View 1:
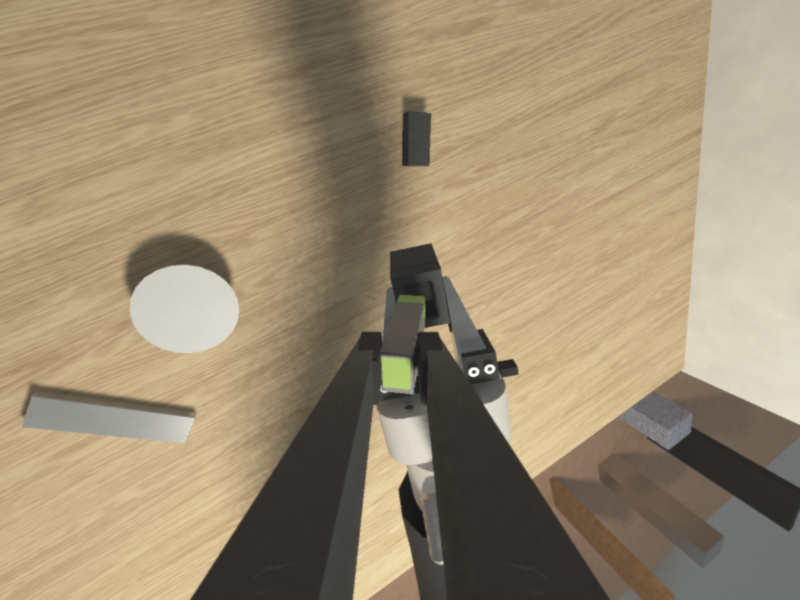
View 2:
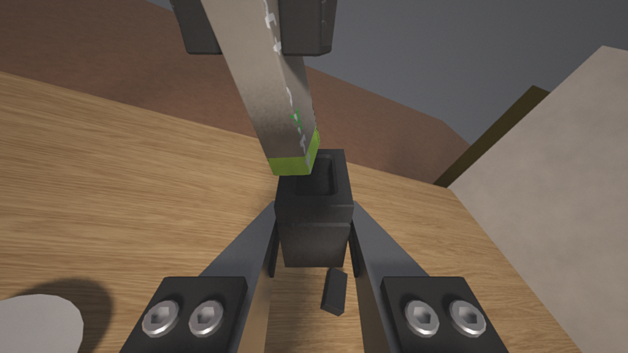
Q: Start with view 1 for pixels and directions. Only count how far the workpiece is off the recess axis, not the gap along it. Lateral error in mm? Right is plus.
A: -4.7 mm

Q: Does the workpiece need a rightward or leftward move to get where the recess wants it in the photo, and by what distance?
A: Rightward, 4.7 mm

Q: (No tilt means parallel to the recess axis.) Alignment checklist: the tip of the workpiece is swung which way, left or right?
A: right

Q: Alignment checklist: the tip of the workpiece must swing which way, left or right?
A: left

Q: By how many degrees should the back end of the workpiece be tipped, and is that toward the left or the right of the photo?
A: 11°, toward the right.

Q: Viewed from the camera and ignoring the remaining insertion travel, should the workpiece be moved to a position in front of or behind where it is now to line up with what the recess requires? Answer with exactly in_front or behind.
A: in_front

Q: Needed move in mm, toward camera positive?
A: 0.9 mm

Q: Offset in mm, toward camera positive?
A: -0.9 mm

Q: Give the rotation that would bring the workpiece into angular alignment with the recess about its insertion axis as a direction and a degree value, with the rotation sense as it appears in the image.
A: anticlockwise 11 deg
